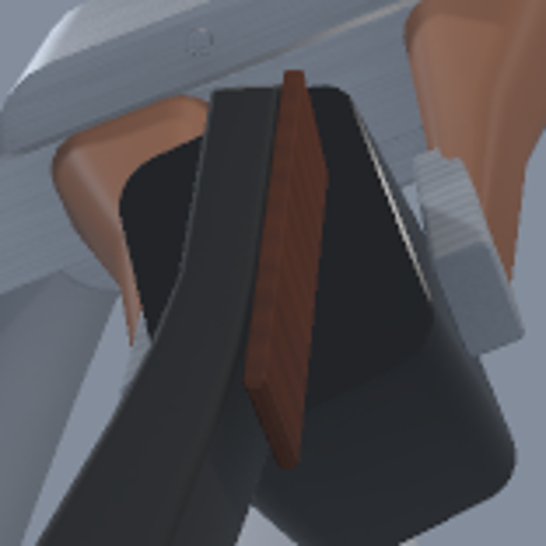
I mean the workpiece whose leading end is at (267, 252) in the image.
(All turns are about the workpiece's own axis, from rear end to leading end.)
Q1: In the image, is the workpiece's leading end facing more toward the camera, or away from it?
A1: toward
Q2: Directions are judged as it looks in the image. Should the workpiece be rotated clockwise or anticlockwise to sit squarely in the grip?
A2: clockwise
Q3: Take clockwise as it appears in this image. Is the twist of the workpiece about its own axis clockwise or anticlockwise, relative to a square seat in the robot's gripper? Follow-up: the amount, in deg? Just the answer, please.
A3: anticlockwise, 4 degrees
